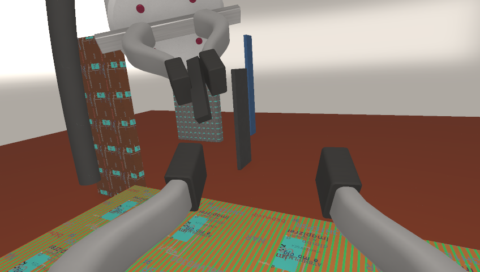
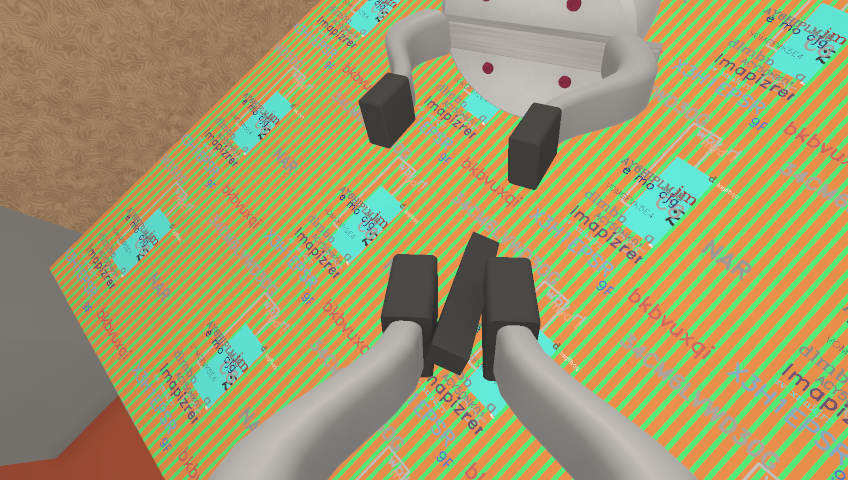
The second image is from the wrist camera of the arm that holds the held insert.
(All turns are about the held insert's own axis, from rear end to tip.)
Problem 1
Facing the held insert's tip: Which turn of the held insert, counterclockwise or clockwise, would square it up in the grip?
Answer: Clockwise

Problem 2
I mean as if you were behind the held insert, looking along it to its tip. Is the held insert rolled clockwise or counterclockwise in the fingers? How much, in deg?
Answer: Clockwise, 19.4°
